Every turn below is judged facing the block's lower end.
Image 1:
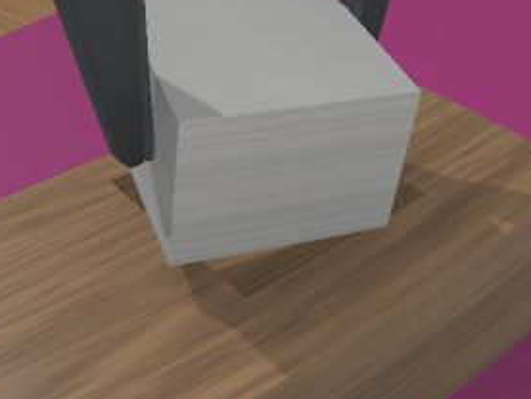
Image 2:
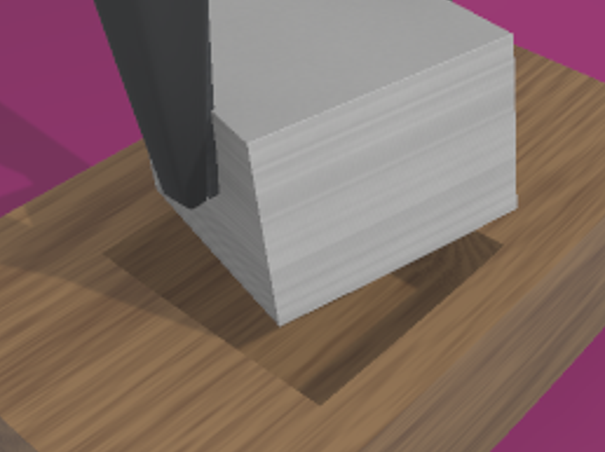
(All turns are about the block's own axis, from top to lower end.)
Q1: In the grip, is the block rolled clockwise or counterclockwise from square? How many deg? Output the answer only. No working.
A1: 18° counterclockwise
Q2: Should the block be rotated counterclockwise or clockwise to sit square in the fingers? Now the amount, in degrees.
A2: 18° clockwise
